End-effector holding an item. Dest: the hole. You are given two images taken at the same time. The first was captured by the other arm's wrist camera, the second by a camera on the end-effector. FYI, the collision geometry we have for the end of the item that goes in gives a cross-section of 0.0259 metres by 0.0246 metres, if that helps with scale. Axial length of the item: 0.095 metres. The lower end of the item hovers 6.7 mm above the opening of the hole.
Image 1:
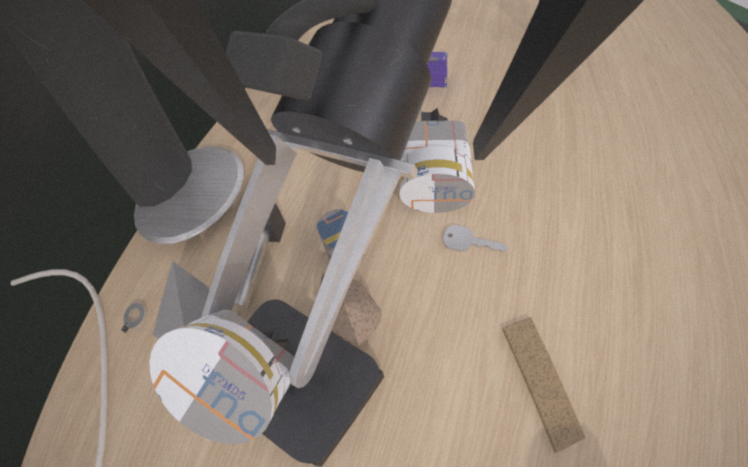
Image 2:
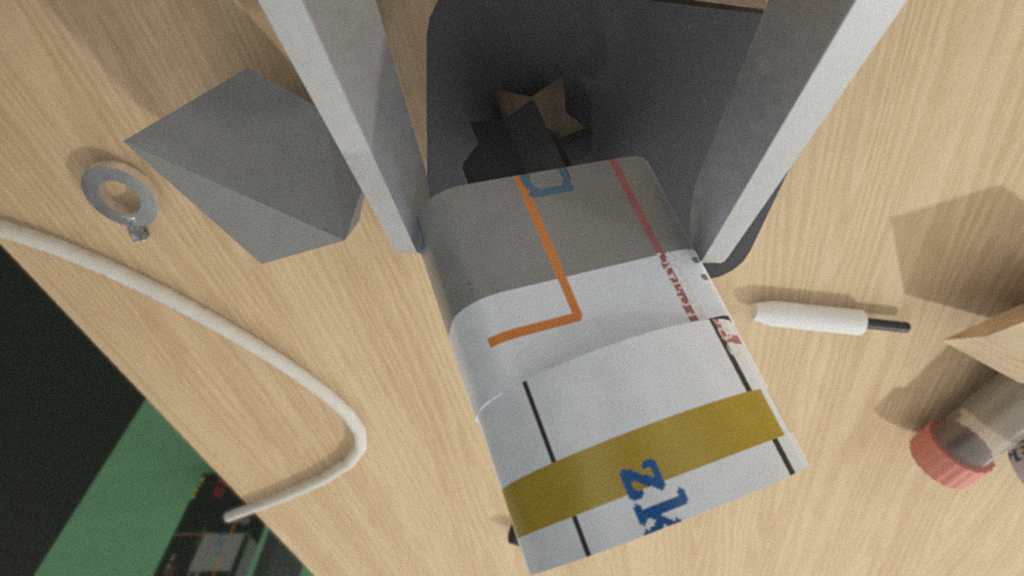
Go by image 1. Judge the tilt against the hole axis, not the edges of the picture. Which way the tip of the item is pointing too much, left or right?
It points too much to the left.
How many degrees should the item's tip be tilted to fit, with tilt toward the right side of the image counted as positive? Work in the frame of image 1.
9°
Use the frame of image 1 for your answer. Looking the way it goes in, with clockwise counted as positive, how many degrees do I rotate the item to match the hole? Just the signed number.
-3
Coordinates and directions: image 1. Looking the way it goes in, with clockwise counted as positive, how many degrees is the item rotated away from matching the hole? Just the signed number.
+3
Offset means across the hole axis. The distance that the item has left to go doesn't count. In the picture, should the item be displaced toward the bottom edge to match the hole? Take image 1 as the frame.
Yes
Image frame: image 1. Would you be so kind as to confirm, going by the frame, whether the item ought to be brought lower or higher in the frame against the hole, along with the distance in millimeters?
Lower, 3.9 mm
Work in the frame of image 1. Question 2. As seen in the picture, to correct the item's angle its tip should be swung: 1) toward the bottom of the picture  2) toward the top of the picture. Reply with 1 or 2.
1
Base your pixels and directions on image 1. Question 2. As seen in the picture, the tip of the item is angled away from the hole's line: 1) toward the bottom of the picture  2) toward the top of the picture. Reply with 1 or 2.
2
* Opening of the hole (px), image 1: [270, 351]
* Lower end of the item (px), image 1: [258, 342]
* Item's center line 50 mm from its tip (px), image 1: [236, 362]
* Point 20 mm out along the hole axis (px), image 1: [259, 341]
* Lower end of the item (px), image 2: [506, 137]
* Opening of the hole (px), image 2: [537, 126]
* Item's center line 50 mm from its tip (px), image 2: [581, 312]
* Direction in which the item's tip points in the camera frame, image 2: [-0.33, -0.86, 0.38]
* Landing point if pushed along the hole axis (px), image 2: [508, 124]
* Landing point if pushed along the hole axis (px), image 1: [262, 346]
